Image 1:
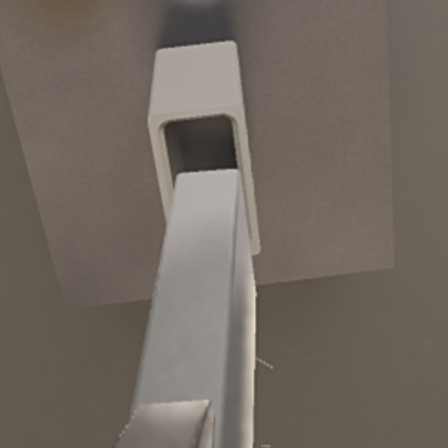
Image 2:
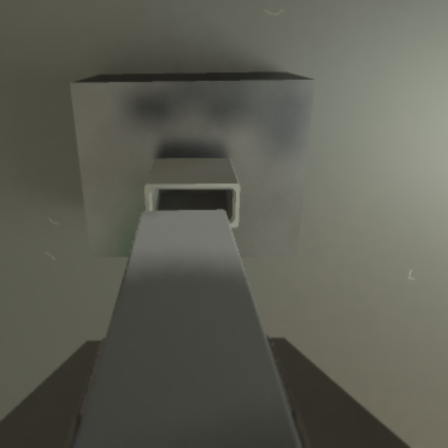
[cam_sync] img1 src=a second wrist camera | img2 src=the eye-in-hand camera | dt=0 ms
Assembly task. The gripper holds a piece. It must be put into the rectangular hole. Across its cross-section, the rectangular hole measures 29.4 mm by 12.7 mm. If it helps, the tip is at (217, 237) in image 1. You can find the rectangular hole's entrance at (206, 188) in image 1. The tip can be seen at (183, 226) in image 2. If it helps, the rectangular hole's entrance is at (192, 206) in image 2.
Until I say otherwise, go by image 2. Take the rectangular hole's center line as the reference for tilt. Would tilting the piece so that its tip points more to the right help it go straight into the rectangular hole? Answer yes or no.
yes
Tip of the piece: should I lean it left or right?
Right.
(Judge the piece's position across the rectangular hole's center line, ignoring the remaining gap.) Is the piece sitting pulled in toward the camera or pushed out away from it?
Pushed out away from the camera, 1.5 mm.
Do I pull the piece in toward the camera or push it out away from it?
Pull it in toward the camera, 1.5 mm.
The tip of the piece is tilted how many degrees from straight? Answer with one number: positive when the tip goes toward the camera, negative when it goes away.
-4°
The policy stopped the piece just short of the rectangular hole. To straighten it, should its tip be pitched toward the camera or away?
Its tip should be pitched toward the camera.
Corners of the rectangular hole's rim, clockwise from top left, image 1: (161, 125), (231, 117), (248, 246), (184, 254)
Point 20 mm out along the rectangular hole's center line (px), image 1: (207, 255)
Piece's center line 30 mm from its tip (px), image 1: (205, 361)
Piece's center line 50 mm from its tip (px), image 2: (185, 338)
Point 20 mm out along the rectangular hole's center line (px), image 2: (192, 234)
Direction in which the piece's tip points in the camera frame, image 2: [0.00, -0.25, 0.97]
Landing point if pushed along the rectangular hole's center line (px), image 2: (184, 209)
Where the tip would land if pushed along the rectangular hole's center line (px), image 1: (216, 200)
